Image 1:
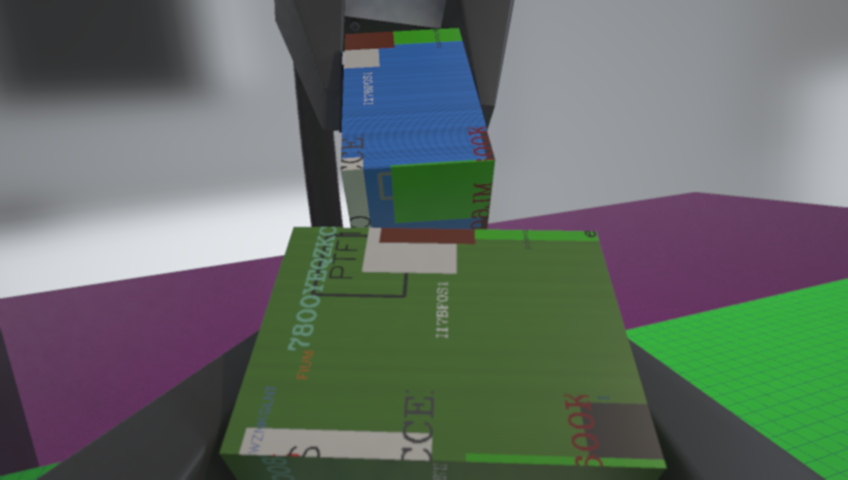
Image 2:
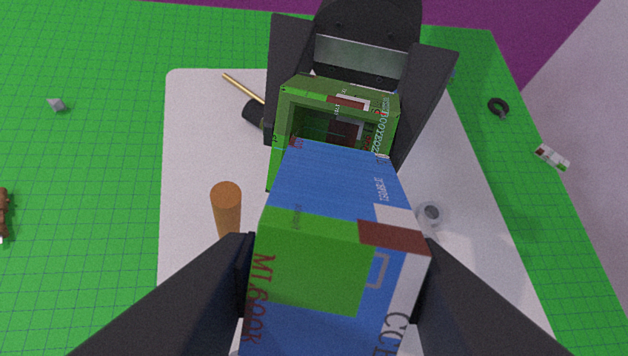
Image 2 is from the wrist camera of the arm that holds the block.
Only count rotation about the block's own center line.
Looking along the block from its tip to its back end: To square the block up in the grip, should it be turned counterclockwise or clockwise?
Clockwise

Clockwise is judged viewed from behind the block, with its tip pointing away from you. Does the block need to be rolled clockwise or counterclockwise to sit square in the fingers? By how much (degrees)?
Counterclockwise, 11°

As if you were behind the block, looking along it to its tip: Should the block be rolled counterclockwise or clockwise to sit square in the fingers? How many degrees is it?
Counterclockwise, 11°

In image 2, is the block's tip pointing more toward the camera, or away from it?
Away
